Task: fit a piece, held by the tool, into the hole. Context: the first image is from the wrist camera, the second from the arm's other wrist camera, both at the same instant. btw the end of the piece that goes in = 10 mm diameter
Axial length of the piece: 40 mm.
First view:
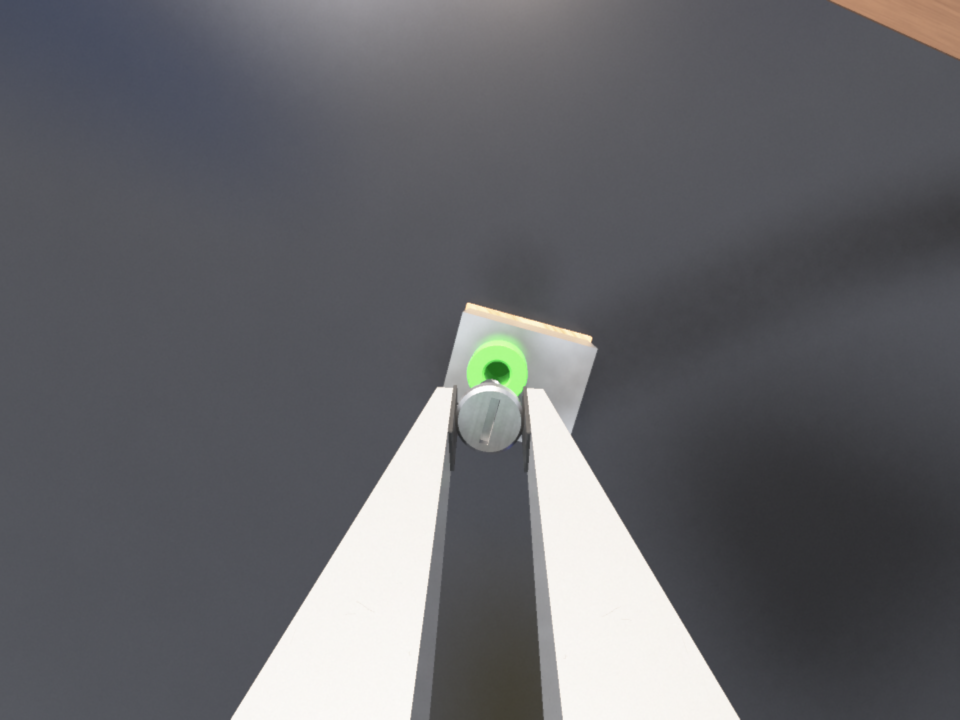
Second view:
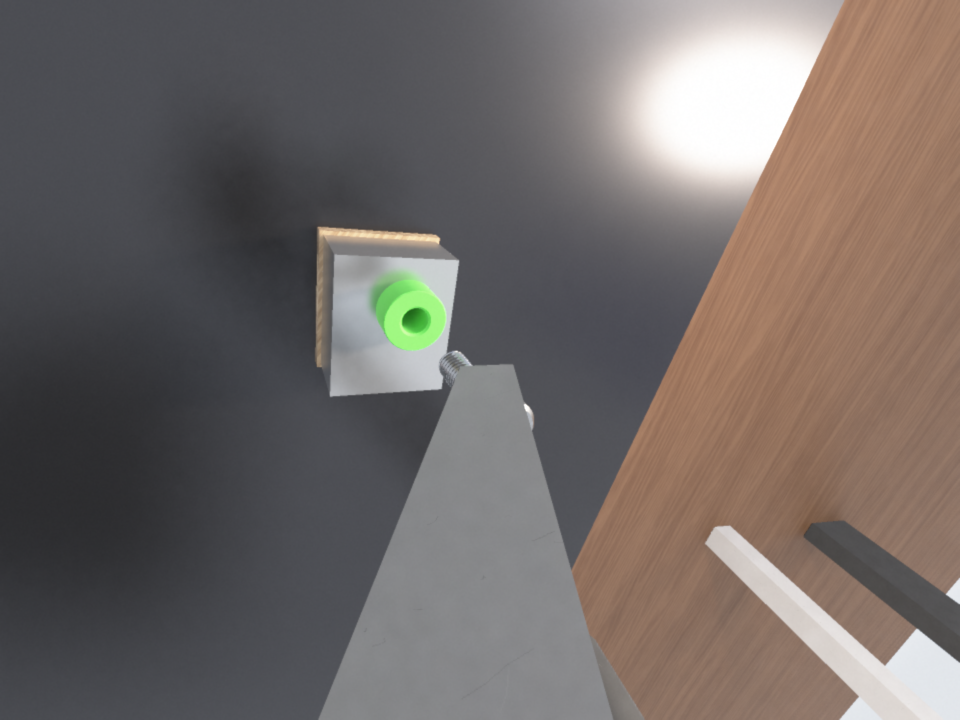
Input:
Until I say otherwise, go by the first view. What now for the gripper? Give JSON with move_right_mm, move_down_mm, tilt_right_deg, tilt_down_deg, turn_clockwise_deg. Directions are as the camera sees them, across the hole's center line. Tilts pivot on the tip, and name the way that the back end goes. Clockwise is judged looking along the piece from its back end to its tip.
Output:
{"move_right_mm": 1.0, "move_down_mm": 1.2, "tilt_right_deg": -3, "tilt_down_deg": 2, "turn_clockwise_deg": 0}
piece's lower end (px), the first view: [489, 392]
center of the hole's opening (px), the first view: [497, 374]
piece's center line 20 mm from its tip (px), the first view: [489, 405]
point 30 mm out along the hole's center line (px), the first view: [493, 390]
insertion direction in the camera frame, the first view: [0.07, -0.16, 0.98]
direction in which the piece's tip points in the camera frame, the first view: [0.02, -0.13, 0.99]
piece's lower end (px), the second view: [451, 363]
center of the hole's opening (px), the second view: [415, 321]
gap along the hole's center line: 39.2 mm
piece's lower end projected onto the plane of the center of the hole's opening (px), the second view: [418, 318]
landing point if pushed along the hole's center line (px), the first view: [494, 371]
